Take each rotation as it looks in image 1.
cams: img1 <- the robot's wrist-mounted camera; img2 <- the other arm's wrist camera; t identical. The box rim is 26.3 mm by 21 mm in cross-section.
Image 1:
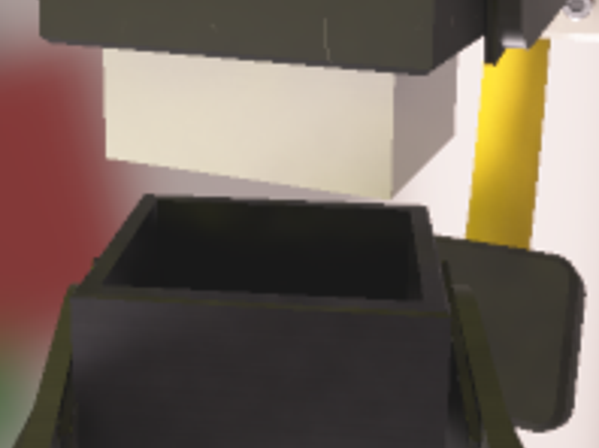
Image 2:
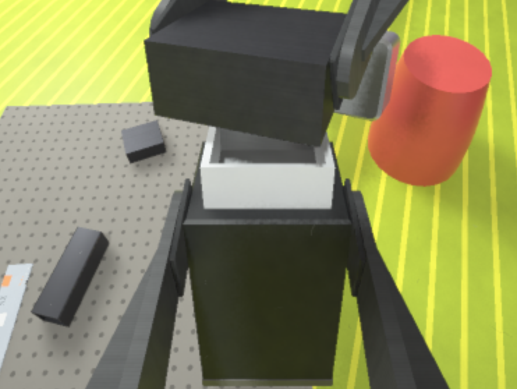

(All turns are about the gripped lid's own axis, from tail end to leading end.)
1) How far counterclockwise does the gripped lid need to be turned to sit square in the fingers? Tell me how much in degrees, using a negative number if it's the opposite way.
6

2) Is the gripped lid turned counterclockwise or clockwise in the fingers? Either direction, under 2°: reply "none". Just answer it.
Clockwise
